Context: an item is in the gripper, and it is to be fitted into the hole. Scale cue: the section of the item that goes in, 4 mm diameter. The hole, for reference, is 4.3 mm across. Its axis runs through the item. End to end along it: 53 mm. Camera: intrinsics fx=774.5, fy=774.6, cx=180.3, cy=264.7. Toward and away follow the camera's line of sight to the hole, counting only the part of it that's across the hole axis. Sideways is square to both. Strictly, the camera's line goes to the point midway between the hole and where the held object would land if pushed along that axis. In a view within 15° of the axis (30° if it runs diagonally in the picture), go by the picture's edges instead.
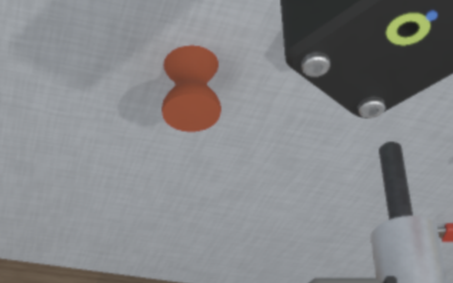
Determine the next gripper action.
Move the item 7 mm right. Then push it straight in.
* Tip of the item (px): (389, 146)
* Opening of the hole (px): (408, 29)
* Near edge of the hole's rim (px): (406, 21)
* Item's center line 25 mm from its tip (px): (409, 270)
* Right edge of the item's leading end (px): (397, 144)
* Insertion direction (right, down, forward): [0.00, -0.88, 0.48]
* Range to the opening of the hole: 16.1 cm
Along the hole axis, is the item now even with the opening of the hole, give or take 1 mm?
No
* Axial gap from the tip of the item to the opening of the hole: 26 mm
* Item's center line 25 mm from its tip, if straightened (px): (409, 270)
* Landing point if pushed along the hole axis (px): (372, 38)
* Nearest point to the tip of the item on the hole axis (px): (428, 137)
